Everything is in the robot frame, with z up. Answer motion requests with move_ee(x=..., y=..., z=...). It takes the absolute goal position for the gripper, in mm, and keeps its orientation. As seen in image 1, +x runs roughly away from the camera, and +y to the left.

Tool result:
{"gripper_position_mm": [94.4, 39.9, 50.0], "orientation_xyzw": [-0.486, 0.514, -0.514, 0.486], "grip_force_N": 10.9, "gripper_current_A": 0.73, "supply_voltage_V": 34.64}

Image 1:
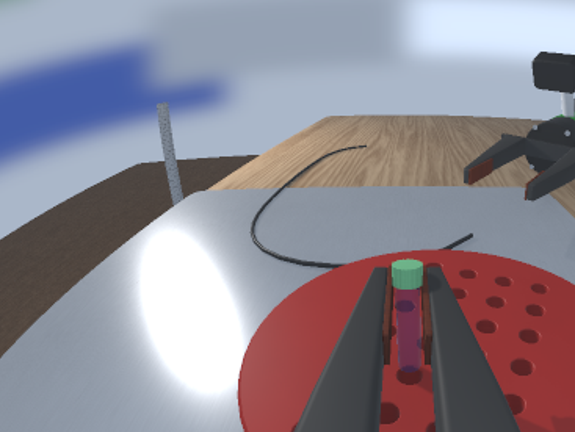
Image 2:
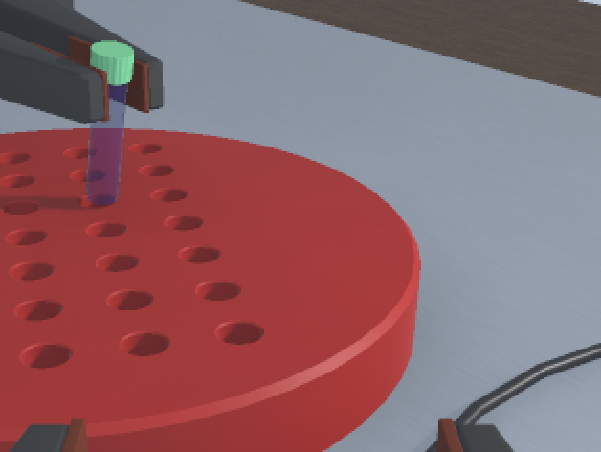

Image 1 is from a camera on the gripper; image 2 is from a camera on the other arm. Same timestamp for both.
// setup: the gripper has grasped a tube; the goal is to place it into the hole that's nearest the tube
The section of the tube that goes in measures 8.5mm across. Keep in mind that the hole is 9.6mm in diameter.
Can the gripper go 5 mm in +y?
move_ee(x=94.4, y=44.9, z=50.0)

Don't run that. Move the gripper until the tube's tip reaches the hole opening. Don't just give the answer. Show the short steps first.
Now at [94.4, 39.9, 50.0]
Move by [-2.9, 0.1, -1.8]
x: 94.4 - 2.9 = 91.5
y: 39.9 + 0.1 = 40.0
z: 50.0 - 1.8 = 48.2
Answer: move_ee(x=91.5, y=40.0, z=48.2)
